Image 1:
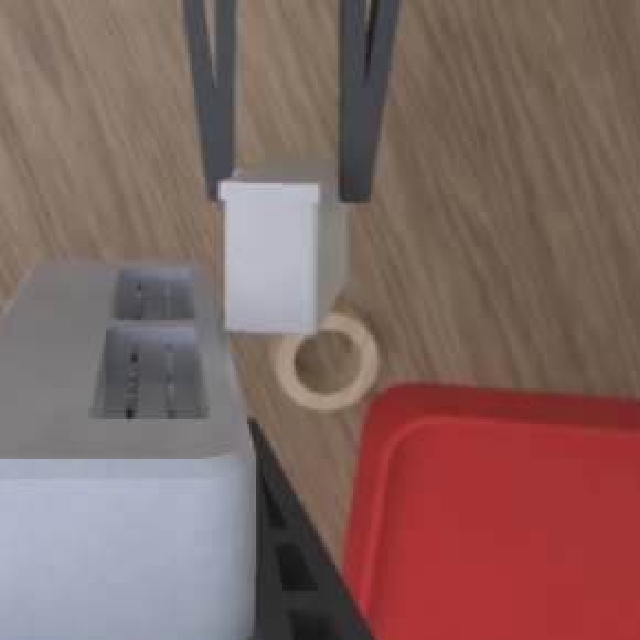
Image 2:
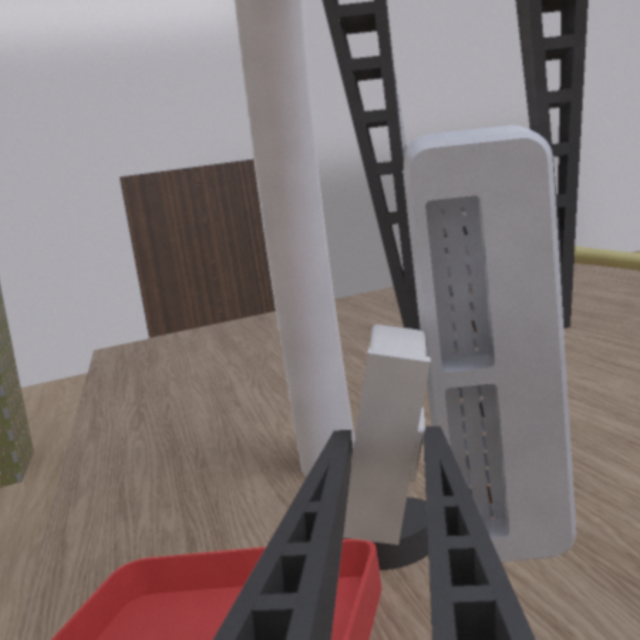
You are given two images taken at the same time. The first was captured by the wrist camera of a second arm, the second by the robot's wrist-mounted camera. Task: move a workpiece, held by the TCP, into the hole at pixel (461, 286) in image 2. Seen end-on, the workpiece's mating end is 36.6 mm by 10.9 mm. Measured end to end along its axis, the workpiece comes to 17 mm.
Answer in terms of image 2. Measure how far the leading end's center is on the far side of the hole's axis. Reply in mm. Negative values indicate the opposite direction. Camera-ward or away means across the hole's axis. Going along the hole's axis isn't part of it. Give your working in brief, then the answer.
Image 2: leading end at [386, 408], hole at [461, 286]
Image 1: leading end at [292, 301], hole at [151, 365]
Let g be the gap along the axis, d the offset away from image 2's camera, and s the offset to the right in image 2
s ≈ -17.1 mm
In image 2 it looks 21.1 mm out along the axis: 0.3 g + 0.94 d + 0.18 s = 21.1
In image 1 it looks 8.1 mm out along the axis: 0.97 g + 0.26 d + 0.01 s = 8.1
Solving: g = 1.8 mm, d = 25.2 mm
Answer: 25.2
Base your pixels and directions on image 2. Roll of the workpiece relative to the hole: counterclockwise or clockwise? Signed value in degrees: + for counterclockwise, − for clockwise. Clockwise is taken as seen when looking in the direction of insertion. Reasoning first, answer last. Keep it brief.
Across its leading end, its midline runs from [360, 405] to [411, 412]
Matched to the hole, that would run from [360, 411] to [411, 405]
So it's rolled about 15° clockwise
Answer: -15
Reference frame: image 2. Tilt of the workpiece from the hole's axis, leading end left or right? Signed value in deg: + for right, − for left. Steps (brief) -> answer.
Leading end at [386, 408]
10 mm back along its center line: [384, 432]
If it were straight, that would be at [384, 432]
The difference has a component of 0.0 px right
At about 5.09 px/mm, that's 0.0 / 5.09 = 0.0 mm
Its back end leans asin(0.0 / 10) = 0° that way
Answer: 0
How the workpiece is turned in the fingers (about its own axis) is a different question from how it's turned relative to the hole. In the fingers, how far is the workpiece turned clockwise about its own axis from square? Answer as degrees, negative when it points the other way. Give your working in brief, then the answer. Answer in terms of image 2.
Across its leading end, its midline runs from [360, 405] to [411, 412]
Square in the fingers, that would run from [360, 409] to [412, 407]
So it's rolled about 11° clockwise
Answer: 11
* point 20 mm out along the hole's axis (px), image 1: [151, 182]
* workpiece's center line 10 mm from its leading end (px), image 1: [292, 225]
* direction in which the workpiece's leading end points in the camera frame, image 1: [0.00, 1.00, 0.04]
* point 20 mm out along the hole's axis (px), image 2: [469, 319]
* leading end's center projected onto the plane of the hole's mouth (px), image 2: [386, 404]
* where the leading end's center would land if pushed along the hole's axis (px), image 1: [292, 315]
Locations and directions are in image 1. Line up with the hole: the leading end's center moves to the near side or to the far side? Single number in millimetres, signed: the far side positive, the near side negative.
-25.5
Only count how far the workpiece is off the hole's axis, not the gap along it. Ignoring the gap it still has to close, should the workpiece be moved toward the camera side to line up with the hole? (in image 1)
Yes
